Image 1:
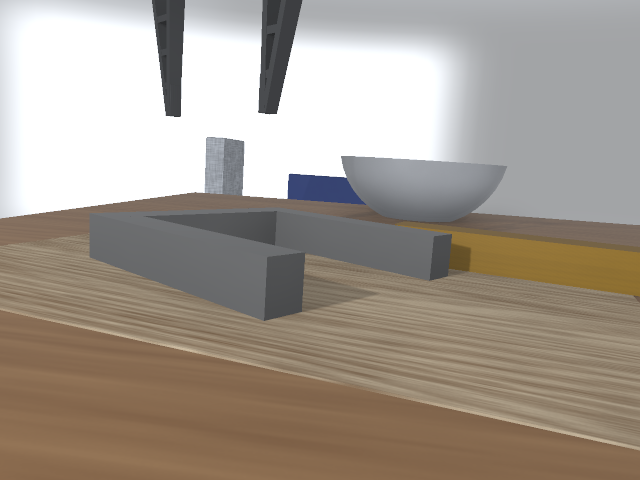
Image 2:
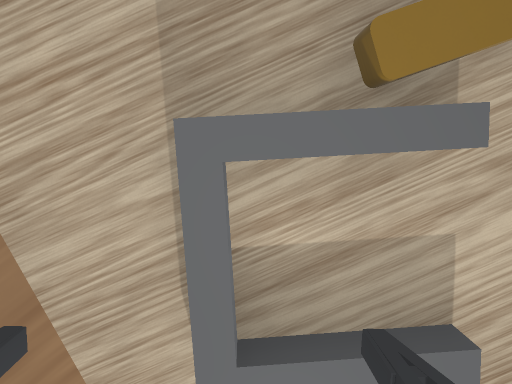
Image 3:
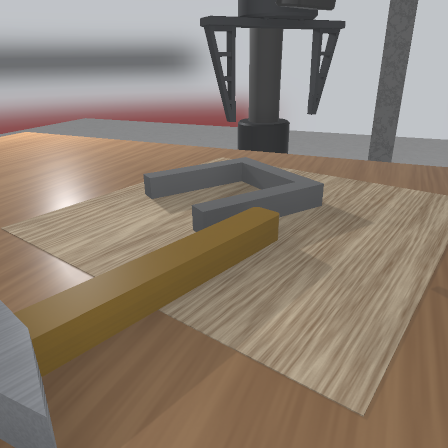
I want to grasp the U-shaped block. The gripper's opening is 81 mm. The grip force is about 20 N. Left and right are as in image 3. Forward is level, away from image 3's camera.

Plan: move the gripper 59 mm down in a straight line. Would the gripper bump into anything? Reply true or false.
false
